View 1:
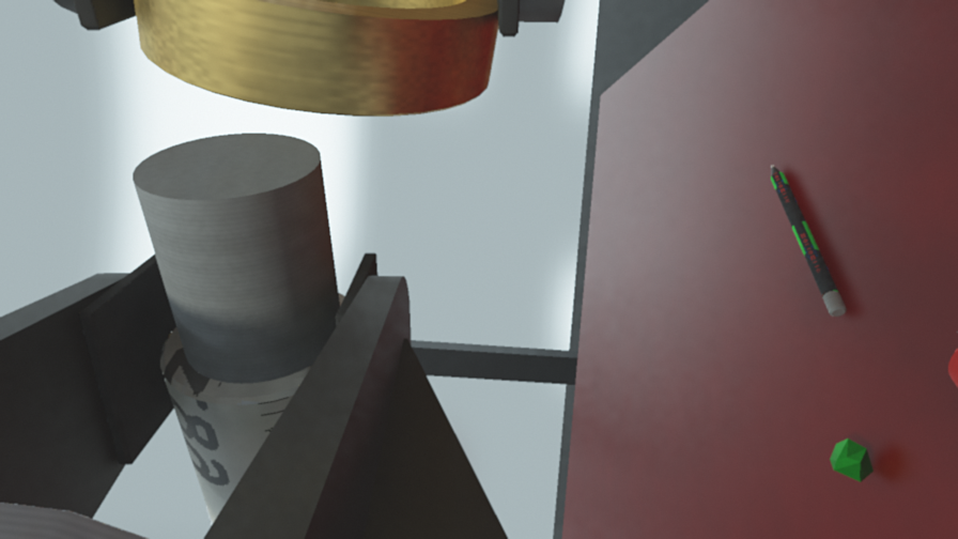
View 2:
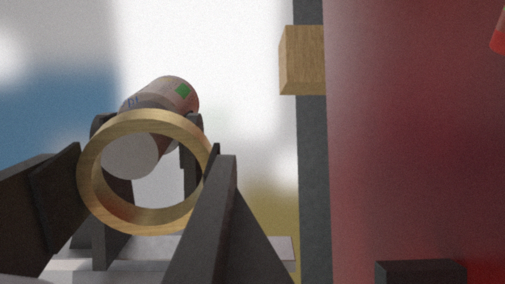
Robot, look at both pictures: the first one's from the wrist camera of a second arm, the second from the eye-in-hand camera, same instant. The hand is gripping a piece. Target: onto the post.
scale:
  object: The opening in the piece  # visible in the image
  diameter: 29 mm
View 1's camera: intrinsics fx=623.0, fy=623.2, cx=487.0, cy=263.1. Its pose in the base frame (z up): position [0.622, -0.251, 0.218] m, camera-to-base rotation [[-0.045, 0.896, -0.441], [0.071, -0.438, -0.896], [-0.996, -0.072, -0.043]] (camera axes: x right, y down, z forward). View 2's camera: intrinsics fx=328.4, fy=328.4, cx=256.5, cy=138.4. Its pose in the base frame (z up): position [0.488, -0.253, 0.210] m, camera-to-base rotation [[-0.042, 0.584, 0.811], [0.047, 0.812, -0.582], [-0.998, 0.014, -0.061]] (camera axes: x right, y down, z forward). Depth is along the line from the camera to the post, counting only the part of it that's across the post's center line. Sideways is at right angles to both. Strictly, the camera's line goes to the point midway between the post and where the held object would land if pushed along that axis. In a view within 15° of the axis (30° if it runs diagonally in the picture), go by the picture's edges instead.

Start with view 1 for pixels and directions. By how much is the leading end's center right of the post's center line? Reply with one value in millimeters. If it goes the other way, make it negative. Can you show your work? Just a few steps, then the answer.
Leading end at (326, 54), post at (230, 162)
Gap along the axis ≈ 12.5 mm
Pushed straight on, it lands at (339, 161)
Its miss has a component of 107.4 px right
Scale that way ≈ 8.7 px/mm
Offset = 107.4 / 8.7 = 12.3 mm
So: 12.3

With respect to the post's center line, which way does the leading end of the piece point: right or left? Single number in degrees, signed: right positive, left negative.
-8

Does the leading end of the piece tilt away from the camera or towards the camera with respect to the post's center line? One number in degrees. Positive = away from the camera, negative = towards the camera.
4
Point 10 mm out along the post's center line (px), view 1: (212, 77)
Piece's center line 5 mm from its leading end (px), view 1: (328, 7)
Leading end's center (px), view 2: (153, 167)
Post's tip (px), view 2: (126, 151)
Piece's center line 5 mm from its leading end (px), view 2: (151, 175)
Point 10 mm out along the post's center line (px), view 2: (113, 165)
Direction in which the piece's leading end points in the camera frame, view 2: [-0.15, -0.39, 0.91]
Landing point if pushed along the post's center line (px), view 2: (164, 150)
